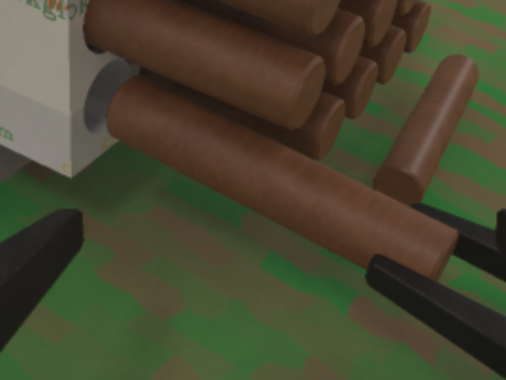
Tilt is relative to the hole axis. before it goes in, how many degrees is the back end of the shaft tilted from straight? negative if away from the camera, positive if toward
+2°
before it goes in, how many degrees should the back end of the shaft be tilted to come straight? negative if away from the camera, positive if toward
-2°
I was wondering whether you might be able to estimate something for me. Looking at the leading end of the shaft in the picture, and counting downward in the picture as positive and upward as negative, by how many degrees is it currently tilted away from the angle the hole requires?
-3°
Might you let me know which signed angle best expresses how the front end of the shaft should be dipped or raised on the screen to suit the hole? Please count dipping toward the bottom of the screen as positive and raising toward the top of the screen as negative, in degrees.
+3°
